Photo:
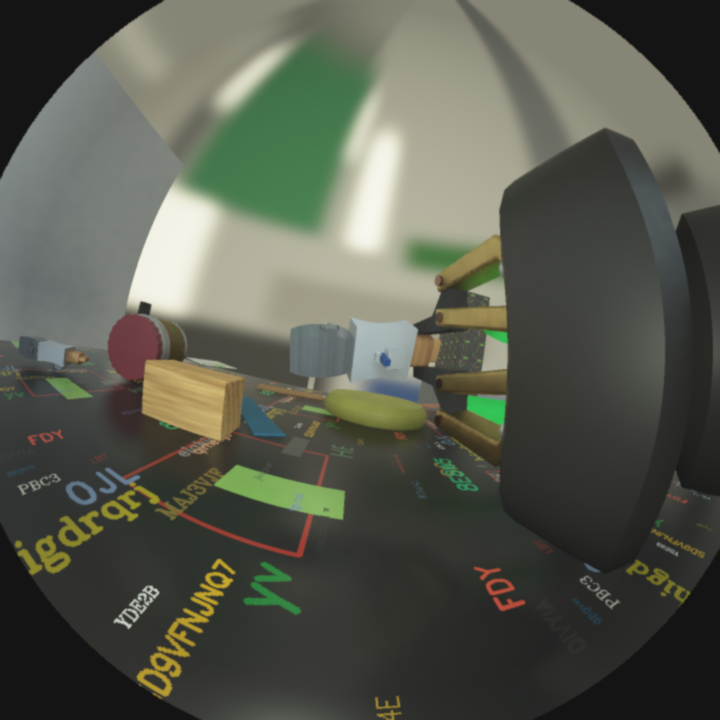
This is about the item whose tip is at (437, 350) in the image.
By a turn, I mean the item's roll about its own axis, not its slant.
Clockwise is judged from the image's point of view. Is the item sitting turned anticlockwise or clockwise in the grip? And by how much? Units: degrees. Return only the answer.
clockwise, 25 degrees
